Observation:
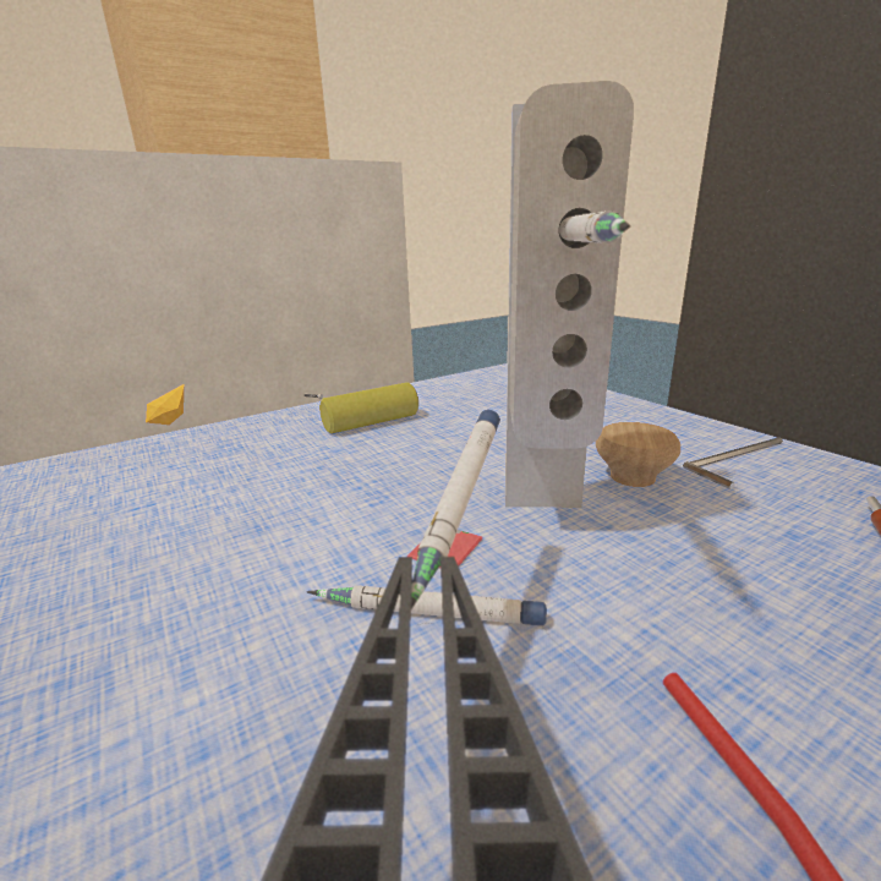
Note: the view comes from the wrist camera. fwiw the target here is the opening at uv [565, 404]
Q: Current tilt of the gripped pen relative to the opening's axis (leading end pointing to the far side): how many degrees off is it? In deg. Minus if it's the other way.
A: -8

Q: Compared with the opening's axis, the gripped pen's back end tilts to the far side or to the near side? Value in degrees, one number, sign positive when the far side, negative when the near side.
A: +8

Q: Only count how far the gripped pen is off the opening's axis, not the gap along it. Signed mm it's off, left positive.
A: 29.4 mm

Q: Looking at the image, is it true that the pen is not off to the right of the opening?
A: Yes

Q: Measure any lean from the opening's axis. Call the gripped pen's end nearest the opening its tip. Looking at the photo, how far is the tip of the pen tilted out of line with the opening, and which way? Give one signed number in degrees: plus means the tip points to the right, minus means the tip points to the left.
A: 17°

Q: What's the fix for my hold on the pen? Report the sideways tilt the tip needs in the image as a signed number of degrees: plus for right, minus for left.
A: -17°

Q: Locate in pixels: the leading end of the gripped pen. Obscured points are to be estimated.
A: (490, 417)

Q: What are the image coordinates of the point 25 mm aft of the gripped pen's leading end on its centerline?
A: (473, 455)

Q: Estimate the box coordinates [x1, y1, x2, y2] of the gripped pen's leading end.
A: [482, 410, 498, 424]

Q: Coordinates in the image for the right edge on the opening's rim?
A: (582, 399)

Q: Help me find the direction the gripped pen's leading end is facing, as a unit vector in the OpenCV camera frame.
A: [0.31, -0.57, 0.76]

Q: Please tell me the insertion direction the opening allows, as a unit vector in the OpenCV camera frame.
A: [0.08, -0.39, 0.92]

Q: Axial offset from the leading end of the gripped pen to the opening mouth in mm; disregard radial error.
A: 14.9 mm

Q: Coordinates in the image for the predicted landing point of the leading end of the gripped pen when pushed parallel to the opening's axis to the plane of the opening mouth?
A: (489, 404)

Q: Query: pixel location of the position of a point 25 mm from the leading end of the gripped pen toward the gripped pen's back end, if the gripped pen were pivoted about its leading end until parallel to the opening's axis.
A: (491, 442)

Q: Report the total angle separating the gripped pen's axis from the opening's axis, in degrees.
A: 19
